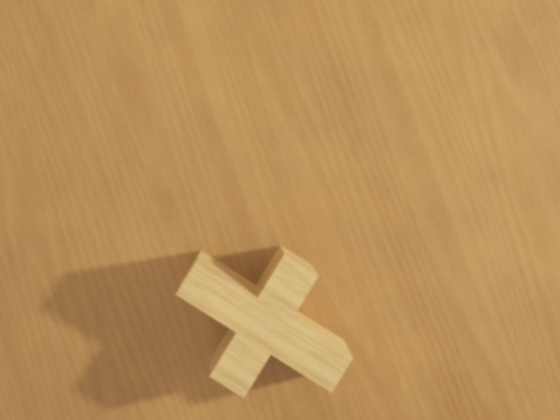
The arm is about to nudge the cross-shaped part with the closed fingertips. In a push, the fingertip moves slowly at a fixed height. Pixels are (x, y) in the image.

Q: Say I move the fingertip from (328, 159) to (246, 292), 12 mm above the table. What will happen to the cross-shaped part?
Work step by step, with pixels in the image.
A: In the image, it goes mostly down.
The center of mass is at (263, 318).
The push's line passes left of the center of mass.
Pushing down, left of the center of mass, turns it counterclockwise.
Answer: It slides, and turns counterclockwise by about 25° (seen from above).
